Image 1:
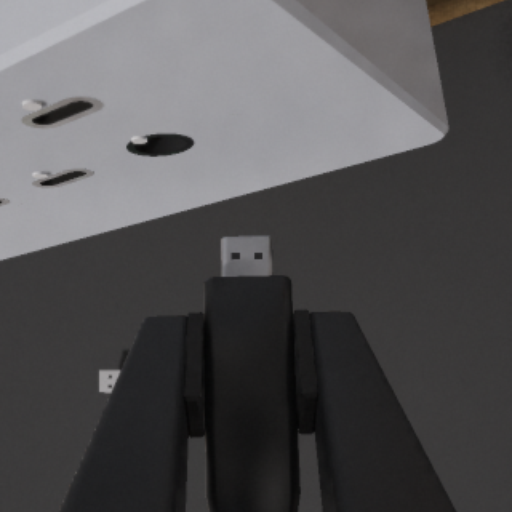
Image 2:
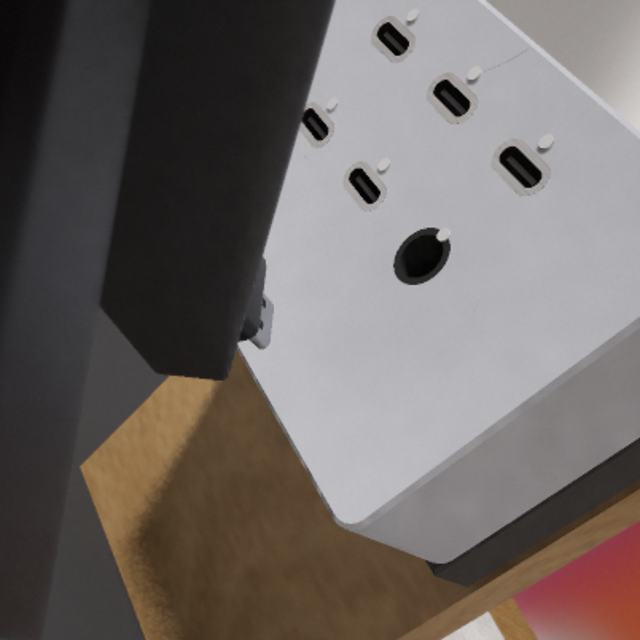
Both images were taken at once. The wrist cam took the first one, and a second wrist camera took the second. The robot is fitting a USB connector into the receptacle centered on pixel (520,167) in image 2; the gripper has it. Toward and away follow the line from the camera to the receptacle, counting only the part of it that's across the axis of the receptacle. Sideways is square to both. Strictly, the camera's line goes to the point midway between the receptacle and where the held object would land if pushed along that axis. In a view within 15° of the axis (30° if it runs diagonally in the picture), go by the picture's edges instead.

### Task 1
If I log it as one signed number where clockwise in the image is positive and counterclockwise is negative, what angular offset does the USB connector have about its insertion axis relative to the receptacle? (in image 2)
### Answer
33°

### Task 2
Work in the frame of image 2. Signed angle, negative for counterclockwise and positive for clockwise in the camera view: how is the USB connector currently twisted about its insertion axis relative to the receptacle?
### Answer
33°

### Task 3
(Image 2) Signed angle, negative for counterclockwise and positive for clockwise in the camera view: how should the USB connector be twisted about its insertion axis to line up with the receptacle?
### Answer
-33°

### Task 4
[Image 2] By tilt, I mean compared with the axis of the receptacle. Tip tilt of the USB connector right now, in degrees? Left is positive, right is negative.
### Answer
+6°

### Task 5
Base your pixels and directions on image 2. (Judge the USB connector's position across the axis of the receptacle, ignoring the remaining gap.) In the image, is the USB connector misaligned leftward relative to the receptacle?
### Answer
Yes

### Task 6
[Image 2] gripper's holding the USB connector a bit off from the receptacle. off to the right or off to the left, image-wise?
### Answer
to the left

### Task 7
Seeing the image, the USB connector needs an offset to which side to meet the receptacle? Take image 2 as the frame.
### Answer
The right

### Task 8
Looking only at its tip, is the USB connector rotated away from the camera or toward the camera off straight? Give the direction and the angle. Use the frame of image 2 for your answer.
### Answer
Toward the camera, 2°

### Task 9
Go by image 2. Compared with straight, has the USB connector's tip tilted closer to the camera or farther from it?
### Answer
Closer to the camera.
